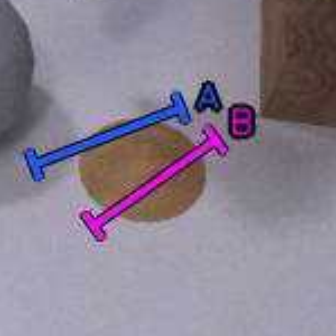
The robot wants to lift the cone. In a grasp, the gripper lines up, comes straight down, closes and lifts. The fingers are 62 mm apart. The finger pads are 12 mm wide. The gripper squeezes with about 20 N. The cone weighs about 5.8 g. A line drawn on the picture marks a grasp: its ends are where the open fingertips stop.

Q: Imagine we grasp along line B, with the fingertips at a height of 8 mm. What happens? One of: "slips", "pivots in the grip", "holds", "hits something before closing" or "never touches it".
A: slips
